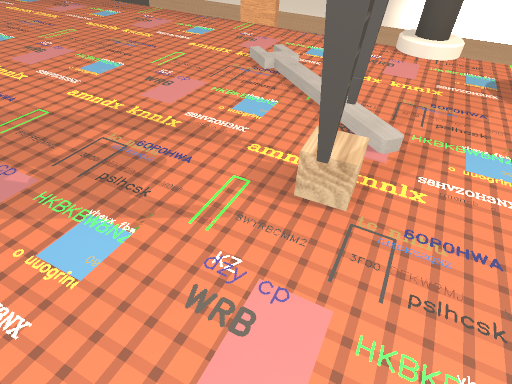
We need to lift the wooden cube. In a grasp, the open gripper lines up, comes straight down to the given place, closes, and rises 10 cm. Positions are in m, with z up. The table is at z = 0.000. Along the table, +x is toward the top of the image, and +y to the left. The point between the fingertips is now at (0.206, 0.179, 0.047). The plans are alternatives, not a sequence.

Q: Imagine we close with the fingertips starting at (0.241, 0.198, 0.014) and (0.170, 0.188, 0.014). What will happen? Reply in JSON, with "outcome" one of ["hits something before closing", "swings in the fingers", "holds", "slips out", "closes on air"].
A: {"outcome": "slips out"}

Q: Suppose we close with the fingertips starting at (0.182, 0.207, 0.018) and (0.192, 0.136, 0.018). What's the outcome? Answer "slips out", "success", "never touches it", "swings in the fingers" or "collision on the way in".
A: slips out

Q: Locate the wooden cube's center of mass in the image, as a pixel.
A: (331, 167)

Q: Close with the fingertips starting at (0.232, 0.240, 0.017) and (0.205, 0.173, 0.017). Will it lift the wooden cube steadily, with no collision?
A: No

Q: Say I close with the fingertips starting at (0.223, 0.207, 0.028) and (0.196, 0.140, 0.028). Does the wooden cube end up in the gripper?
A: Yes.

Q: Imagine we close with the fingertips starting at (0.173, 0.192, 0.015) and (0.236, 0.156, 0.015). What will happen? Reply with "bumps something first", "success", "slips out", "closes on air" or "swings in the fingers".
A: success

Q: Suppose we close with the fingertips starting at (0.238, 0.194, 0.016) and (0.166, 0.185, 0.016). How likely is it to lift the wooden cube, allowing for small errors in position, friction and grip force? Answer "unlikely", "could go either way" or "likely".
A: unlikely

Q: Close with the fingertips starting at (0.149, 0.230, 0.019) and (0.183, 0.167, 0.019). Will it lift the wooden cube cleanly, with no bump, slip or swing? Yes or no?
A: No

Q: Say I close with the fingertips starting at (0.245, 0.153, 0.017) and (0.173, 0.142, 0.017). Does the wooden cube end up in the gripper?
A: No.

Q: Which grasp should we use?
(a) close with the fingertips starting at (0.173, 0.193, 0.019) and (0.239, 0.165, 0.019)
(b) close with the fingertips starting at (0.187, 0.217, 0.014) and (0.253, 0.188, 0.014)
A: (a)

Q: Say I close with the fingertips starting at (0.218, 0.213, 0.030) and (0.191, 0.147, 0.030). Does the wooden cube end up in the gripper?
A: Yes.
